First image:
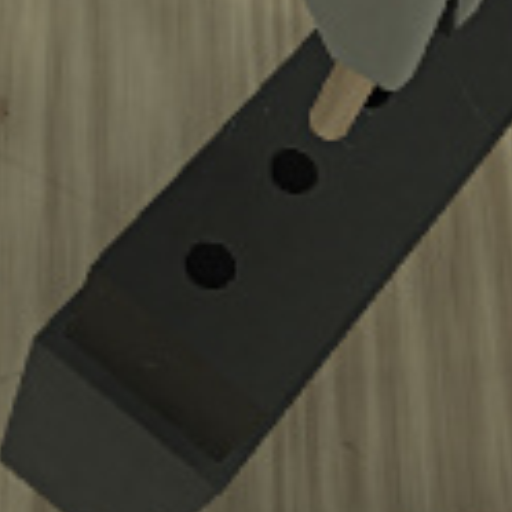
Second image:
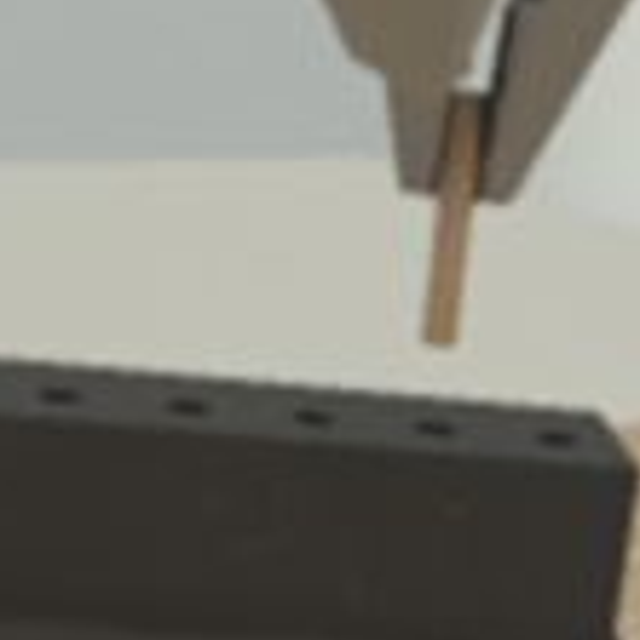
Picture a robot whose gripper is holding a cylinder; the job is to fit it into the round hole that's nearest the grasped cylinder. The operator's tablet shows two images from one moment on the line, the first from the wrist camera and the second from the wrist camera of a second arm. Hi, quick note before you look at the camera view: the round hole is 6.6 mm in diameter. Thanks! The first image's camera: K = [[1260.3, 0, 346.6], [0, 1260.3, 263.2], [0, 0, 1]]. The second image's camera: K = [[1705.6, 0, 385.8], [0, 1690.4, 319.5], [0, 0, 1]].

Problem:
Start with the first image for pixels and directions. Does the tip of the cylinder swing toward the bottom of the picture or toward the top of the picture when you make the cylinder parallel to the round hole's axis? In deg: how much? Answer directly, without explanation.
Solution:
2.6° up
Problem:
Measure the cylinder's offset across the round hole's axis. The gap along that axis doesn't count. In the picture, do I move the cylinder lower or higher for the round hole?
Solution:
Move it lower in the picture.
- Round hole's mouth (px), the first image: (293, 170)
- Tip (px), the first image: (328, 121)
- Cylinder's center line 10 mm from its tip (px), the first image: (351, 80)
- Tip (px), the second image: (438, 342)
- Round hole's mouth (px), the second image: (436, 428)
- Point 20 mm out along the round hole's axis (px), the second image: (453, 298)
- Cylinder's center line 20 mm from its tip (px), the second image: (454, 209)
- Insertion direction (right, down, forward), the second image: [-0.12, 0.97, 0.23]
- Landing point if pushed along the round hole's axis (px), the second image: (427, 427)
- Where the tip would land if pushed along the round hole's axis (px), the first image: (300, 164)
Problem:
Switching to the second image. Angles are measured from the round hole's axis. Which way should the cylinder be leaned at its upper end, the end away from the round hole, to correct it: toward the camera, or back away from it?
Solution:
Back away from it
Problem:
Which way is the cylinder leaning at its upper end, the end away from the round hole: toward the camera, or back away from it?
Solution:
Toward the camera
